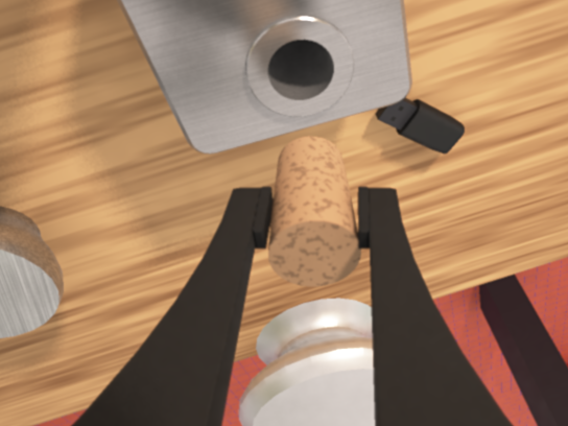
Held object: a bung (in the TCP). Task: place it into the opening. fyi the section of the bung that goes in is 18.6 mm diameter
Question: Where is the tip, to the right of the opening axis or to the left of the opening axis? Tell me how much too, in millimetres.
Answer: 4.5 mm left
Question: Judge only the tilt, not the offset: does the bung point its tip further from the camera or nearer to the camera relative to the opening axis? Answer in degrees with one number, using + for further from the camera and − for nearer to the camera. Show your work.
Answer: If it were straight, the bung would be seen about 39° from end-on
It's seen about 35° from end-on
Its back end leans 39 - 35 = 4° nearer to the camera, so its tip points further from the camera
Final answer: 4
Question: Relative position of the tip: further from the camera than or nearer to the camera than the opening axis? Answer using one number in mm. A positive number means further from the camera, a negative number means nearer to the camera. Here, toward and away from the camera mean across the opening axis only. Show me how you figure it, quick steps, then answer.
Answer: Tip at (310, 164), opening at (301, 71)
Gap along the axis ≈ 28.9 mm
Pushed straight in, it lands at (294, 104)
Its miss has a component of 30.9 px further from the camera
Scale that way ≈ 3.04 px/mm
Offset = 30.9 / 3.04 = 10.2 mm
Final answer: 10.2
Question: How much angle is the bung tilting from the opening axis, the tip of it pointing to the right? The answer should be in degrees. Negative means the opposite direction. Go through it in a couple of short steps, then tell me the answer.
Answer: Tip at (310, 164)
30 mm back along its center line: (314, 244)
If it were straight, that would be at (332, 247)
The difference has a component of 16.6 px to the left
At about 4.6 px/mm, that's 16.6 / 4.6 = 3.6 mm
Its back end leans asin(3.6 / 30) = 7° that way, so its tip points to the right
Final answer: 7
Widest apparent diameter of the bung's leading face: 65 px
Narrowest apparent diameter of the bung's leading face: 53 px
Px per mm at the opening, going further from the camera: 3.2
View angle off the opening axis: 29 deg
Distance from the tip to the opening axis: 11.1 mm
